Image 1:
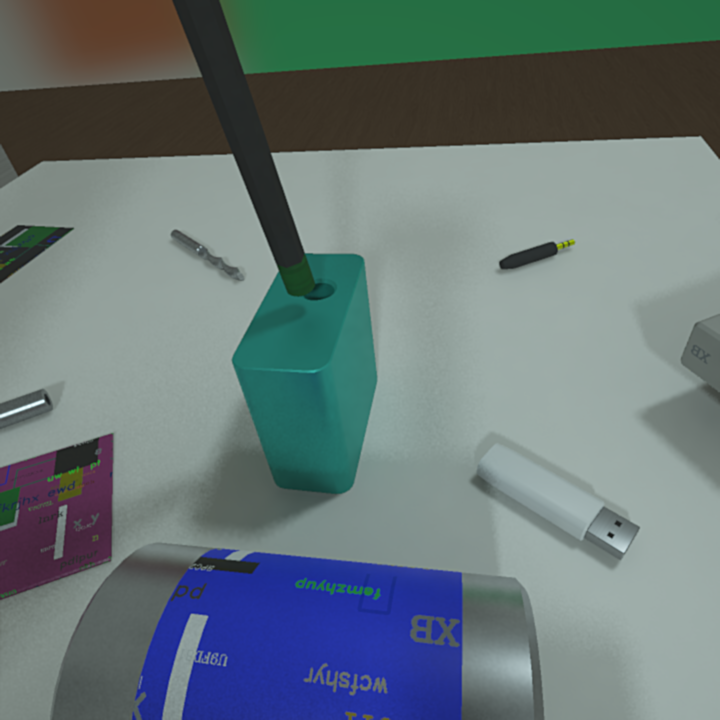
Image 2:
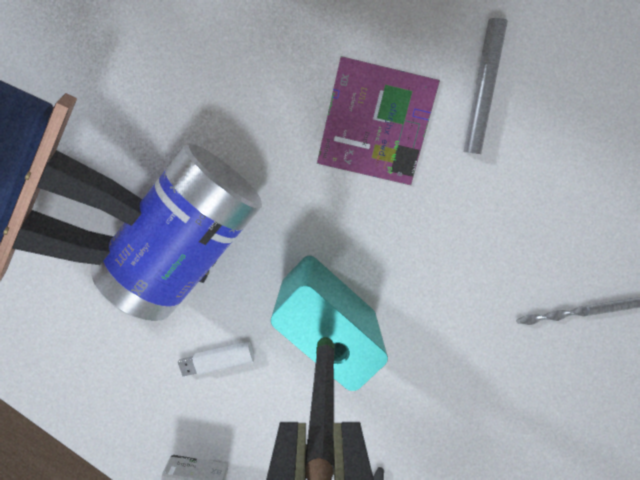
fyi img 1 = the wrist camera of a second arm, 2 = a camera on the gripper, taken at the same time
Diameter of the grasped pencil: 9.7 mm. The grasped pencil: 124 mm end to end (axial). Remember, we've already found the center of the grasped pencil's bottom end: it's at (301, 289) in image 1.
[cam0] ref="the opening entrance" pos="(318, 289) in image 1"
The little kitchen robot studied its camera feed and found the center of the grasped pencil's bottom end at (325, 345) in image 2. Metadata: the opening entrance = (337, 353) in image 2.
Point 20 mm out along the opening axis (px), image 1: (308, 238)
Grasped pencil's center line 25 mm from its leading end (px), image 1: (277, 223)
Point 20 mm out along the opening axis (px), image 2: (338, 371)
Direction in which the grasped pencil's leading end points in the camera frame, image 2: [0.03, -0.10, 0.99]
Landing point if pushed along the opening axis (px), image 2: (325, 338)
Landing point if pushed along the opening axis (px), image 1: (305, 307)
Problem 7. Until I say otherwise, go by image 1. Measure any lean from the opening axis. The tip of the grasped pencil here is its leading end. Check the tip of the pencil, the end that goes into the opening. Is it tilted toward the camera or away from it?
Away from it
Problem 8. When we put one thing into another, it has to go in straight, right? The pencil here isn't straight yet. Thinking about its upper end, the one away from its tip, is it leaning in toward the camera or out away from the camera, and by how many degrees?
In toward the camera, 4 degrees.
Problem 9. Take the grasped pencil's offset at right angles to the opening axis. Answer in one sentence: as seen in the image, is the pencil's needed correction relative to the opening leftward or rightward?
Its needed correction is rightward.
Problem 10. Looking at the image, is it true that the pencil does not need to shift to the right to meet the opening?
No
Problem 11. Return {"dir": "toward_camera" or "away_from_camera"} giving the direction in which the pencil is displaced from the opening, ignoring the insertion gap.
{"dir": "toward_camera"}
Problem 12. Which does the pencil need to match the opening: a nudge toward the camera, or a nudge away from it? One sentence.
It needs a nudge away from the camera.
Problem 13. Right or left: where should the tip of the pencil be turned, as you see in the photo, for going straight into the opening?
left
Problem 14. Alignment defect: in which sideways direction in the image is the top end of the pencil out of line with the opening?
Left
